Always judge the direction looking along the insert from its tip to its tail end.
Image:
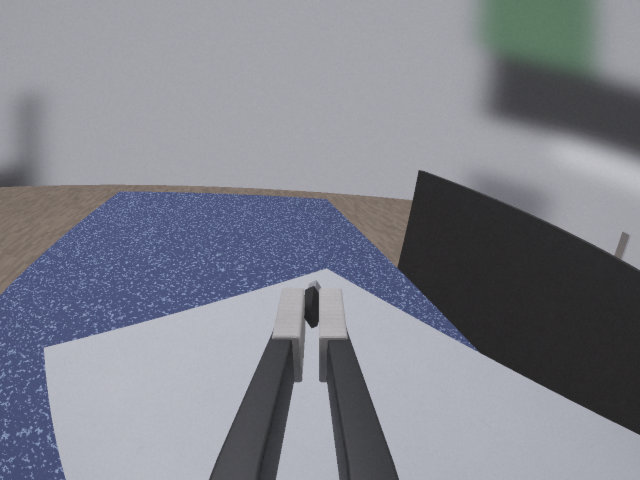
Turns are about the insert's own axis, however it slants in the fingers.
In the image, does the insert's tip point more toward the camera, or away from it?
away
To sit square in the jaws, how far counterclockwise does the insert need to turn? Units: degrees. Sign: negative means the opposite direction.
29
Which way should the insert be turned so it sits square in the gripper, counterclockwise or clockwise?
counterclockwise
